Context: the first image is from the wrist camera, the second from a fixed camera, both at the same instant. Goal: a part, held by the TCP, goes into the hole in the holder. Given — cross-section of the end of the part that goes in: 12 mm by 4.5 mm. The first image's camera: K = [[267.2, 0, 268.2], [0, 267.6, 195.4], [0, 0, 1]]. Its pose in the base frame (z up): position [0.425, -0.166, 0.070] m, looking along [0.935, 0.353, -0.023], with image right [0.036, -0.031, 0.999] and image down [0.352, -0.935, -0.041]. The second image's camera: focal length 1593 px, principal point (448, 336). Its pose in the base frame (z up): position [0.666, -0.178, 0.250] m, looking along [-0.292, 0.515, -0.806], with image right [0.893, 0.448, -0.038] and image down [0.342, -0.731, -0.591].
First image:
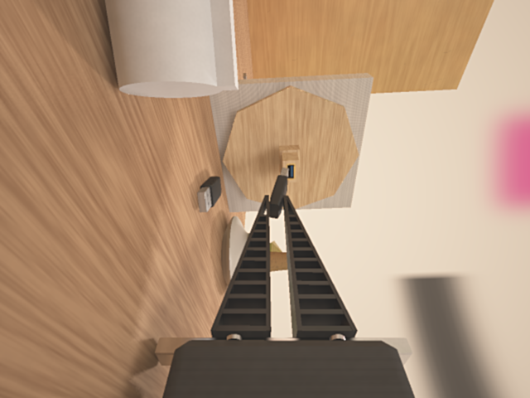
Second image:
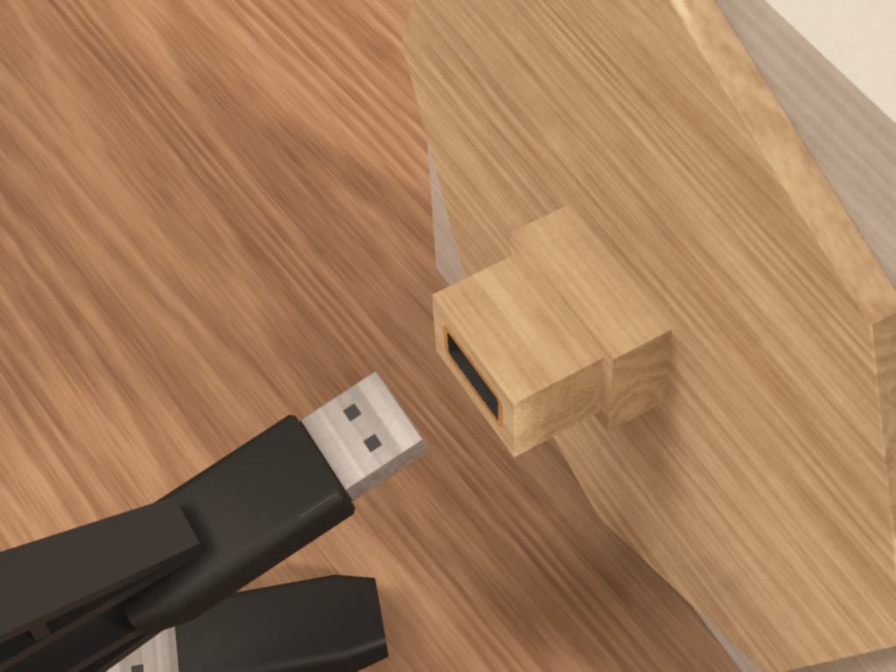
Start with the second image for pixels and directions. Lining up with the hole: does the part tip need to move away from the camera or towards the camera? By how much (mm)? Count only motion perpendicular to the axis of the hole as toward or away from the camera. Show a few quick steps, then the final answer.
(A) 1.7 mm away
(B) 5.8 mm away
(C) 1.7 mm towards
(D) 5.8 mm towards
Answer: The second image: tip at (403, 410), hole at (472, 376)
The first image: tip at (285, 174), hole at (290, 171)
Let g be the gap along the axis, d the offset away from the second image's camera, and s the offset downward in the second image
s ≈ -0.1 mm
In the second image it looks 10.0 mm out along the axis: 0.96 g + 0.28 d = 10.0
In the first image it looks -4.5 mm across the axis (right is positive): -0.78 d - 0.62 s = -4.5
Solving: g = 8.7 mm, d = 5.8 mm
=> D
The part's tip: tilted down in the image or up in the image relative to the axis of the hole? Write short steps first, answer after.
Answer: Tip at (403, 410)
30 mm back along its center line: (206, 539)
If it were straight, that would be at (193, 516)
The difference has a component of 26.8 px down in the image
At about 7.96 px/mm, that's 26.8 / 7.96 = 3.4 mm
Its rear end leans asin(3.4 / 30) = 7° that way, so its tip points up in the image
=> Up
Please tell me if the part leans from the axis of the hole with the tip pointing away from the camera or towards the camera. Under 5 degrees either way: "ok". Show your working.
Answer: If it were straight, the part would be seen about 77° from end-on
It's seen about 87° from end-on
Its rear end leans 87 - 77 = 10° away from the camera, so its tip points towards the camera
=> Towards
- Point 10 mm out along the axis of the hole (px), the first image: (291, 178)
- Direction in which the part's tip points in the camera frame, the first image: [0.21, -0.59, 0.78]
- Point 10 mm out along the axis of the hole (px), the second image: (404, 410)
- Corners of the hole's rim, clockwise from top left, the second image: (447, 330), (498, 399), (498, 422), (448, 353)
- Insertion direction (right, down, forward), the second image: [0.86, -0.43, 0.27]
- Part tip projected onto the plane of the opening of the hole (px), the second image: (461, 380)
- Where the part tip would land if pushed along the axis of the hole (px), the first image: (284, 168)
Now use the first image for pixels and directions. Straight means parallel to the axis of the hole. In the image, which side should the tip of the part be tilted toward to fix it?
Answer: Left
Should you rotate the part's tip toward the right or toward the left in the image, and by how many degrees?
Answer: Toward the left, 12°
